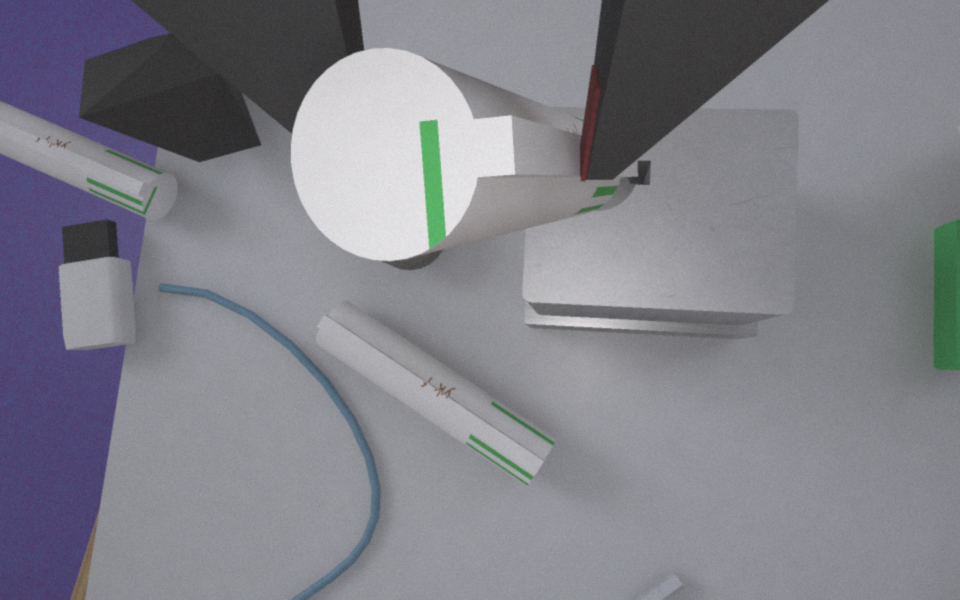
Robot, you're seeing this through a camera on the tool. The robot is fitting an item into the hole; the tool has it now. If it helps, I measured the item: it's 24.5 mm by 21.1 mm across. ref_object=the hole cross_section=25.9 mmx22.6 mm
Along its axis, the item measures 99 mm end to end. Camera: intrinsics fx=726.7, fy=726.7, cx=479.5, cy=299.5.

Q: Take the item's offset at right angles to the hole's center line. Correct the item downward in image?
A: No
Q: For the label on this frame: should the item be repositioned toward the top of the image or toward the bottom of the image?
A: Top
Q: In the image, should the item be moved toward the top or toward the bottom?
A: Top
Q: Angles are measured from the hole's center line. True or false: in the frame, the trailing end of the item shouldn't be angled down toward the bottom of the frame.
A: True
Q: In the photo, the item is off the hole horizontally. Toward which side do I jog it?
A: The right side
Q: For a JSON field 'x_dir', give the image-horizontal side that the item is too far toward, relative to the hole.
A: left
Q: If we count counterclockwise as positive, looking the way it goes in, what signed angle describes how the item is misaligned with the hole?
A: 4°
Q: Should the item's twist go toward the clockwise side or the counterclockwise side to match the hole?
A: clockwise
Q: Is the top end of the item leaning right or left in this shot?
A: Left.
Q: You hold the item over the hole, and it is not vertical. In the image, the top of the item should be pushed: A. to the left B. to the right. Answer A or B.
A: B
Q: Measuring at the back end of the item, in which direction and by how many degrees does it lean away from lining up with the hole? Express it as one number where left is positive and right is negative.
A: +11°
